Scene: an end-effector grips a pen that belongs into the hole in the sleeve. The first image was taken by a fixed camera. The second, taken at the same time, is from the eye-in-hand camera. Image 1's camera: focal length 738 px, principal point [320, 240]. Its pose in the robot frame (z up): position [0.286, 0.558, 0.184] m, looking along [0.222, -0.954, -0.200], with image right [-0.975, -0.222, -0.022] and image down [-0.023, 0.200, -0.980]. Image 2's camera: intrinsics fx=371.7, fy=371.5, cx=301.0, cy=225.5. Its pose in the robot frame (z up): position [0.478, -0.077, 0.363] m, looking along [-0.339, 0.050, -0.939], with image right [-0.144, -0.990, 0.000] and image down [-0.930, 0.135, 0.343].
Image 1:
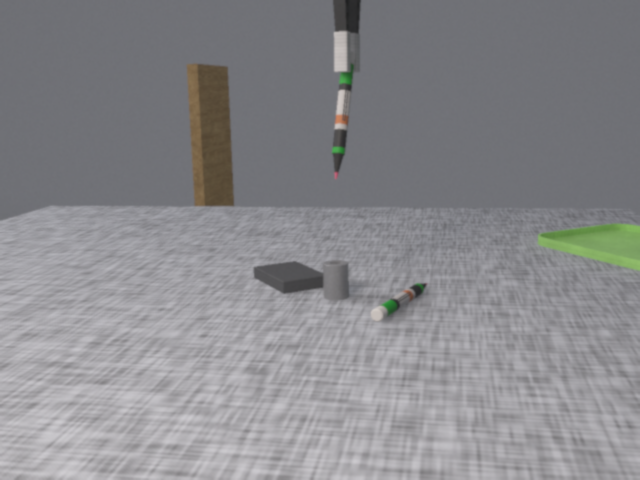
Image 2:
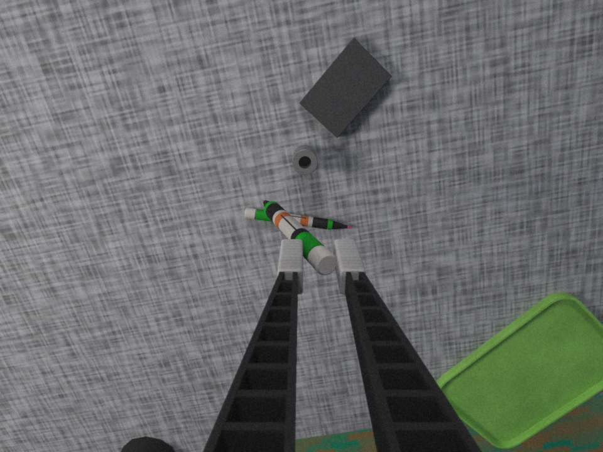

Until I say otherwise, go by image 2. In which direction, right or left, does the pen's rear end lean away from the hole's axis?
Right
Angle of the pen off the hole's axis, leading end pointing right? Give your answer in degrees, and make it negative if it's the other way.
-20
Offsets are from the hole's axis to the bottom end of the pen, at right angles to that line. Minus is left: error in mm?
-29.8 mm
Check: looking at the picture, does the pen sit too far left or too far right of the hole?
Too far left
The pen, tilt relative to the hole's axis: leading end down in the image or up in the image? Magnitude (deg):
0°
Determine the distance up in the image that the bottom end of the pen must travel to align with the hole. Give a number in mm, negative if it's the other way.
+12.4
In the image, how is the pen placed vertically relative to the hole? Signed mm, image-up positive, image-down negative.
-12.4 mm
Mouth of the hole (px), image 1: [335, 262]
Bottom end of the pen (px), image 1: [335, 179]
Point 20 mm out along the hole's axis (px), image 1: [335, 240]
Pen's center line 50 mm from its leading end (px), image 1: [341, 120]
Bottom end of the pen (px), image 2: [263, 200]
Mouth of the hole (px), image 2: [304, 162]
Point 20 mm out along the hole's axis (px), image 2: [305, 166]
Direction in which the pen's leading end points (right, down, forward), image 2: [-0.35, -0.32, 0.88]
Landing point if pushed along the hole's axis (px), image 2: [271, 176]
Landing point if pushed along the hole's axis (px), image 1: [337, 271]
